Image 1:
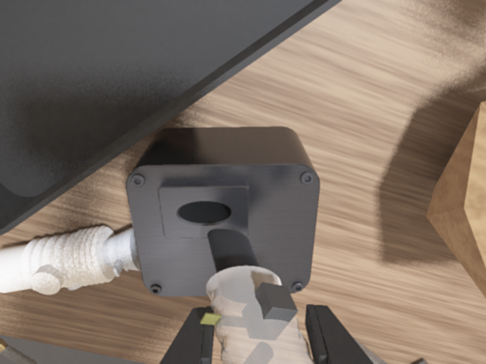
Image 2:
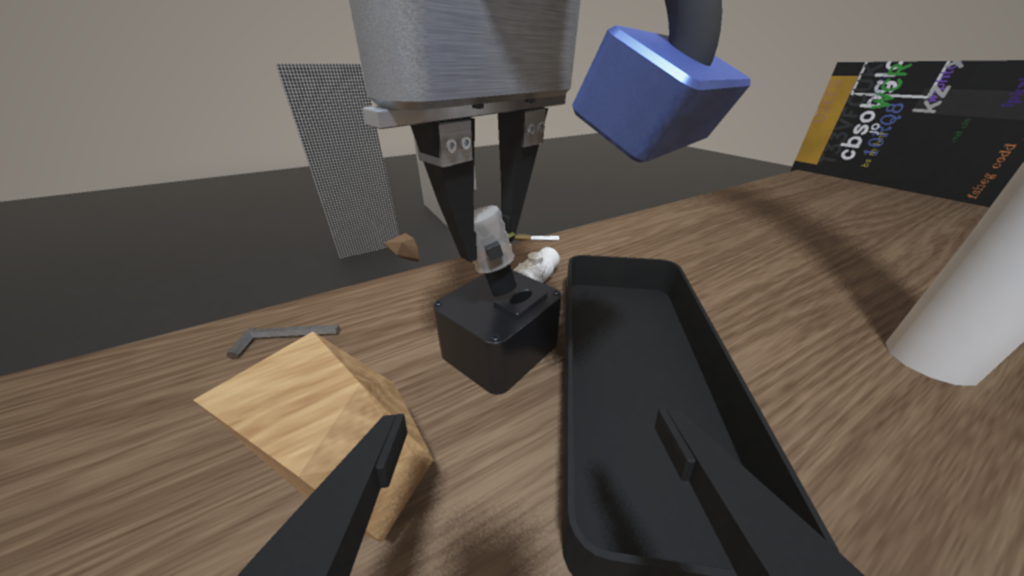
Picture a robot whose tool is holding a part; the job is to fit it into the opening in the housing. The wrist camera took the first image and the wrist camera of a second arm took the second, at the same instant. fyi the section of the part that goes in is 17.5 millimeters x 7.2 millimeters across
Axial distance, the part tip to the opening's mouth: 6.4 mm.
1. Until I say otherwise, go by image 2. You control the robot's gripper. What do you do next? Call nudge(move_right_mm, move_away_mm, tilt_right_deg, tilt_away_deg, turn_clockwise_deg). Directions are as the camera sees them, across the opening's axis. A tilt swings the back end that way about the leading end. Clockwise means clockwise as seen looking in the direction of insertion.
nudge(10.5, 2.5, 14, 6, -28)
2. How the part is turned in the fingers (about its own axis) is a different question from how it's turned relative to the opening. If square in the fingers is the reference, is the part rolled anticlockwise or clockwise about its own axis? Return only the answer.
Clockwise
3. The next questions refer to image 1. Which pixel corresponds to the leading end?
(228, 237)
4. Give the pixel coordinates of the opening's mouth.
(204, 213)
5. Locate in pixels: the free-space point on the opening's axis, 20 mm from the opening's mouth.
(199, 246)
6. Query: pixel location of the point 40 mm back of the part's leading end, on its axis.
(260, 334)
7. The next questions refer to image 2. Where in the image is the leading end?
(505, 290)
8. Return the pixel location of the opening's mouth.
(520, 296)
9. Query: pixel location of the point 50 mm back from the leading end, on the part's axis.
(482, 225)
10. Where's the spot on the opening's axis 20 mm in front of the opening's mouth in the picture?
(521, 270)
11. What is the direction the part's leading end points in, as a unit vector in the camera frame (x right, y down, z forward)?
[0.24, 0.75, 0.62]
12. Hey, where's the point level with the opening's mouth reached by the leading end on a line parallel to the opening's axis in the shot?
(505, 298)
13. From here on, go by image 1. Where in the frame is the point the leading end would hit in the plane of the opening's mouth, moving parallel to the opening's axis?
(228, 227)
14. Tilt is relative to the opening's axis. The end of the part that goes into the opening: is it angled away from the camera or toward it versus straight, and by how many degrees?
Toward the camera, 5°
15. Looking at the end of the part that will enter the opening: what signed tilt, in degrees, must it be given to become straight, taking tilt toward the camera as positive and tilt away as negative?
-5°
